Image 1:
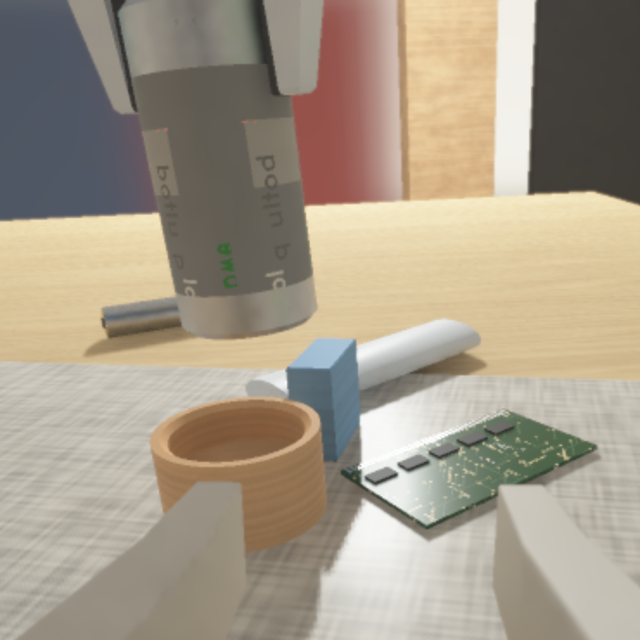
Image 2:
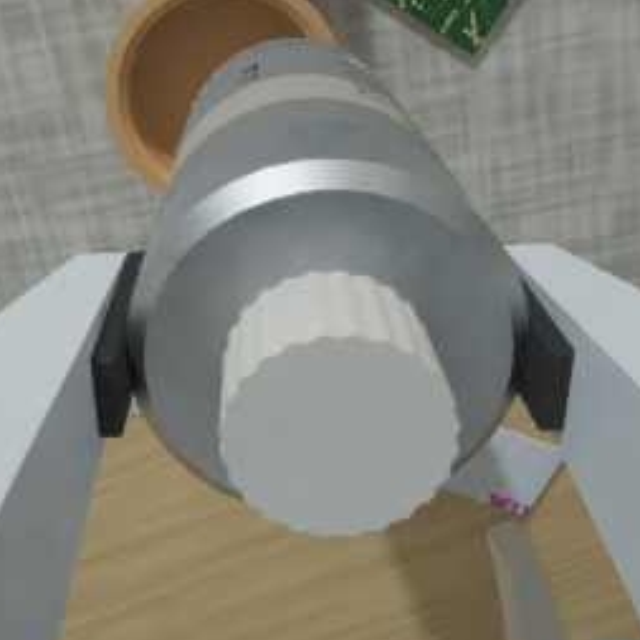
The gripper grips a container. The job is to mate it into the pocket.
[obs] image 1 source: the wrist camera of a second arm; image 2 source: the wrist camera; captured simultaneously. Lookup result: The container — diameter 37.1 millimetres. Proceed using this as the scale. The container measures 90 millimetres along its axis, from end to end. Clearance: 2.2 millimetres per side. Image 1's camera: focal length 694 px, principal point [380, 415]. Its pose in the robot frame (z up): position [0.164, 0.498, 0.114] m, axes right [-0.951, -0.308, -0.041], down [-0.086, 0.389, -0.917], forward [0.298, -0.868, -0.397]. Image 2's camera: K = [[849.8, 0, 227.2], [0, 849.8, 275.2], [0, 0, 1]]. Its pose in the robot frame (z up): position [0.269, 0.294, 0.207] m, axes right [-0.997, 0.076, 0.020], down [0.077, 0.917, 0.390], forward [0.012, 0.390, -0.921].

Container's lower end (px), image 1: [251, 322]
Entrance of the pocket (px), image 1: [236, 428]
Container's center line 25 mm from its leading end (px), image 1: [236, 229]
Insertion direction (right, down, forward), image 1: [0.04, 0.92, 0.40]
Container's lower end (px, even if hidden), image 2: [291, 145]
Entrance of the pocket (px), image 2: [225, 96]
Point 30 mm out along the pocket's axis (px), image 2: [228, 129]
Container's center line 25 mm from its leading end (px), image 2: [298, 188]
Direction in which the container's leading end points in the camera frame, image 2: [0.03, -0.40, 0.92]
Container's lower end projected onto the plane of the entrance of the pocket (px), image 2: [277, 104]
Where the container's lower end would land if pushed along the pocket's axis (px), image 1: [265, 434]
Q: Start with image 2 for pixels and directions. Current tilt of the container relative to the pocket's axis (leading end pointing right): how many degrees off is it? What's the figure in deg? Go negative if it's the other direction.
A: 3
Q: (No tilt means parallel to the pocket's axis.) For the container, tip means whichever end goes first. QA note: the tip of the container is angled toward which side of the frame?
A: Right
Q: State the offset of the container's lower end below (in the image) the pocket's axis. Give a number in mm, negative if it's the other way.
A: 1.7
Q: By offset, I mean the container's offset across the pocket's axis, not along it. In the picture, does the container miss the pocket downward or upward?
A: It misses downward in the picture.
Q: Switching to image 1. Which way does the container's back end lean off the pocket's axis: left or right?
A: Left
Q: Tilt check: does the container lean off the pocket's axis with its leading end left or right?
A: Right
